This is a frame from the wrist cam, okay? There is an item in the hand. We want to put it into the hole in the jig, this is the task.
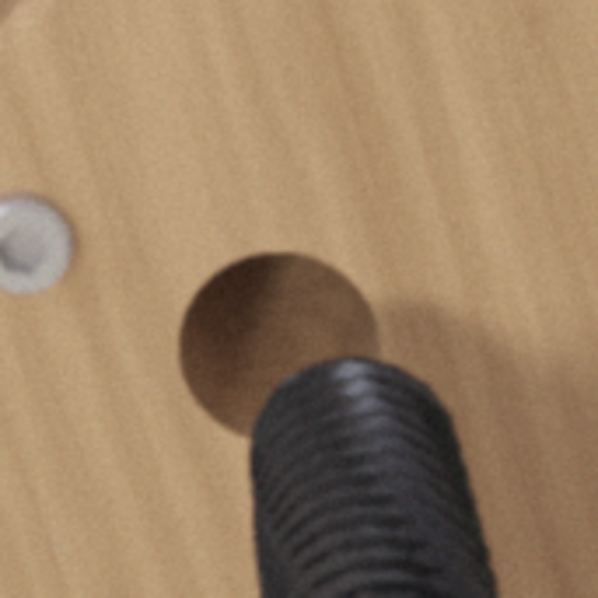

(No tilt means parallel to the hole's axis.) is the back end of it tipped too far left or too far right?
left
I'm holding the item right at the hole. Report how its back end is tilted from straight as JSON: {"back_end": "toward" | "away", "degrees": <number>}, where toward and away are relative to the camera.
{"back_end": "toward", "degrees": 2}
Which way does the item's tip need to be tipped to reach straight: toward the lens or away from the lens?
Toward the lens, by 2°.
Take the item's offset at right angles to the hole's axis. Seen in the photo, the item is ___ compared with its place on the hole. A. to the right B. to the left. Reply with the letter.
A
